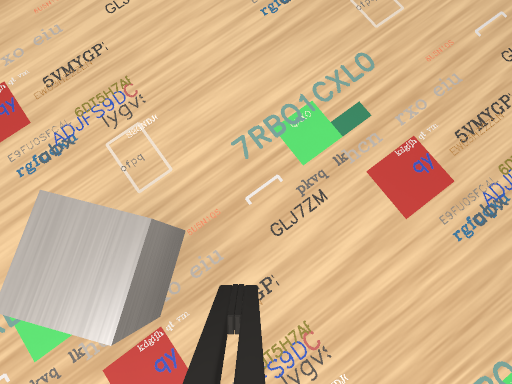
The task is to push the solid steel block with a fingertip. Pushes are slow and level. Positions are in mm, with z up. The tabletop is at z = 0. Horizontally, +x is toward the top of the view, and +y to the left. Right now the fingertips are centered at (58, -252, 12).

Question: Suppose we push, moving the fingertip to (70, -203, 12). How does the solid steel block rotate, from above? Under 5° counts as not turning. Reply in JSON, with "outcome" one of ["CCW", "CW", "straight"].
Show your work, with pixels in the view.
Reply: The push goes from (238, 291) to (131, 264).
In the view, it goes mostly left.
The center of mass is at (109, 262). Projected to the push's height, it's at (122, 262).
The push's line passes through the center of mass.
Pushing left, through the center of mass, slides it with almost no turn.
Answer: {"outcome": "straight"}
